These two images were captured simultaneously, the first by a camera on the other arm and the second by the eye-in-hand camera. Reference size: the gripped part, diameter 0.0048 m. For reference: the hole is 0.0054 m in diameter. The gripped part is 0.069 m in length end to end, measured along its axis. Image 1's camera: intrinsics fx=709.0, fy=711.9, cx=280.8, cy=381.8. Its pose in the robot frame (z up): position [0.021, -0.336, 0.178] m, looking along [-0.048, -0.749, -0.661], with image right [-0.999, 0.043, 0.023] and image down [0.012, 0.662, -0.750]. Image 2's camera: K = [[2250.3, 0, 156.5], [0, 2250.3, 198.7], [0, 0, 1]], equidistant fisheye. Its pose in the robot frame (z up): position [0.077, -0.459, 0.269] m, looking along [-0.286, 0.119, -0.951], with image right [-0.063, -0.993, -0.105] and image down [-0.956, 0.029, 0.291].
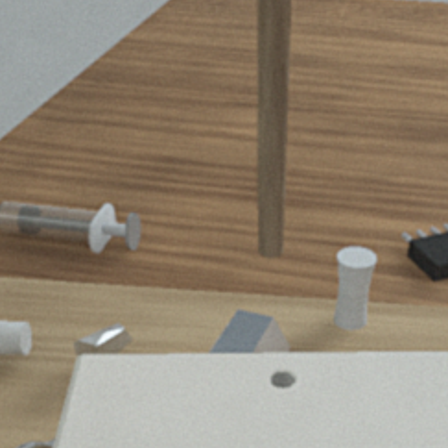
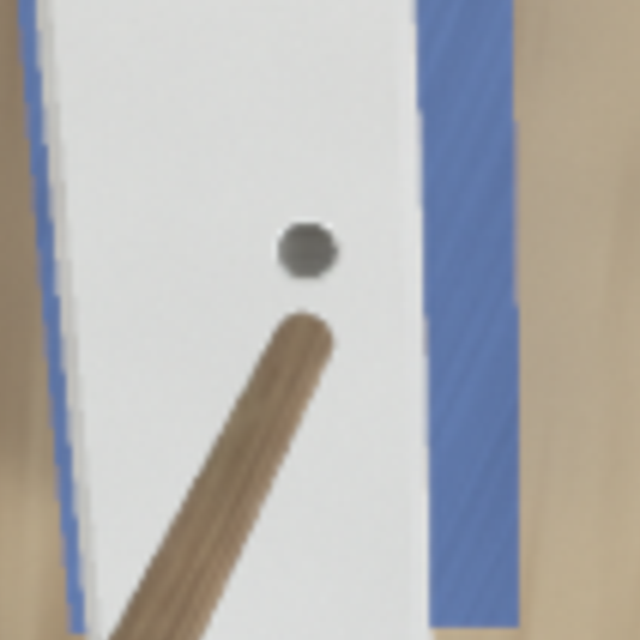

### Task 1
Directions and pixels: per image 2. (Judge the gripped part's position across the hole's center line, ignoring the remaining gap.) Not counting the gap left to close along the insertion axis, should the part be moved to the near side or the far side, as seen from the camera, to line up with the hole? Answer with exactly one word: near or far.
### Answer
far
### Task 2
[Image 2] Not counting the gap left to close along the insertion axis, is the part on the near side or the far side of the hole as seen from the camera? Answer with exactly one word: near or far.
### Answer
near
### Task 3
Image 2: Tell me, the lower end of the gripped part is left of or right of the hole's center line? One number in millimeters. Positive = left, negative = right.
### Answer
-1
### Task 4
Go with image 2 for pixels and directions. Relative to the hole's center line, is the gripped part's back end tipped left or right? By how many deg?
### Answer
Left, 7.2°
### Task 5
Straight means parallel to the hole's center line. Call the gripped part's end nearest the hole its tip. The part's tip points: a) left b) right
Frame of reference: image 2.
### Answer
b
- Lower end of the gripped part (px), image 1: (270, 250)
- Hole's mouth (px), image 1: (282, 378)
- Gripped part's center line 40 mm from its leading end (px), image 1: (274, 23)
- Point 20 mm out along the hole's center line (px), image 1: (284, 299)
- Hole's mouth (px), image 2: (306, 252)
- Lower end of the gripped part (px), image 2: (303, 341)
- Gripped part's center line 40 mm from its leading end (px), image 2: (188, 573)
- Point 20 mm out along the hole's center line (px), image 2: (296, 330)
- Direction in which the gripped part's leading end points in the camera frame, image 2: [0.23, -0.29, 0.93]
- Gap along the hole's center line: 30 mm
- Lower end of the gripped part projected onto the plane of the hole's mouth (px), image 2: (318, 221)
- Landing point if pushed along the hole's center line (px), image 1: (268, 375)
